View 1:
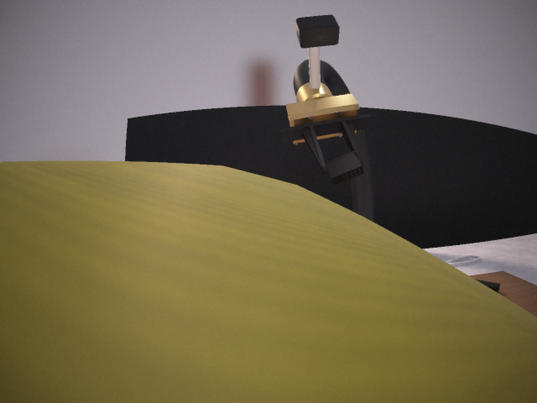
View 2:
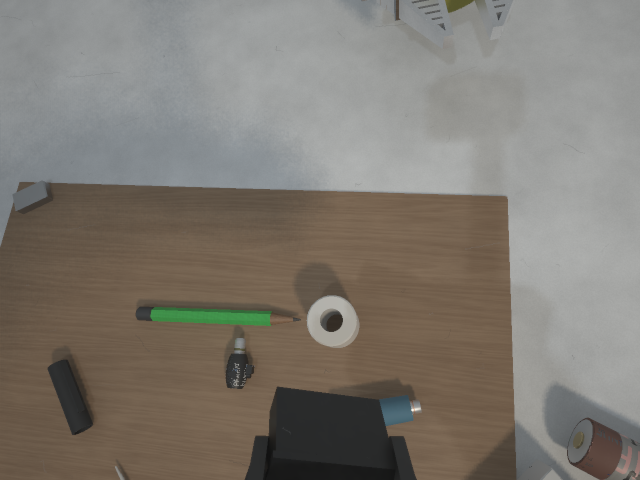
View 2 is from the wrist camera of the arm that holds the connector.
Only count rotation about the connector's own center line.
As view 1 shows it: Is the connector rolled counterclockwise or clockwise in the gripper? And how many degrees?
13.3 deg counterclockwise

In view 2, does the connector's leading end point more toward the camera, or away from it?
Away

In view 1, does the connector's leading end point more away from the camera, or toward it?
Toward
